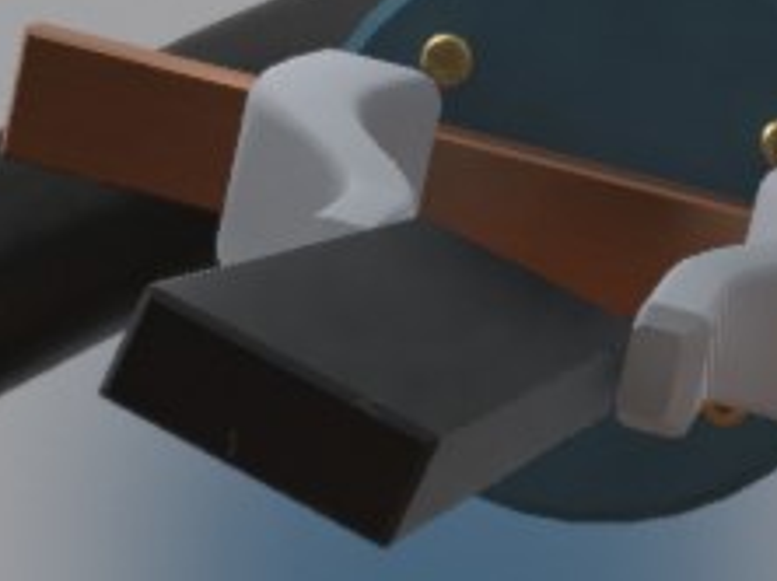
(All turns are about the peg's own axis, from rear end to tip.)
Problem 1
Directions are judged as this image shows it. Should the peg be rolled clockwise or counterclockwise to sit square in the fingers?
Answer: counterclockwise
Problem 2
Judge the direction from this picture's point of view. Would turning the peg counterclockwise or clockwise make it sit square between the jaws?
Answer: counterclockwise
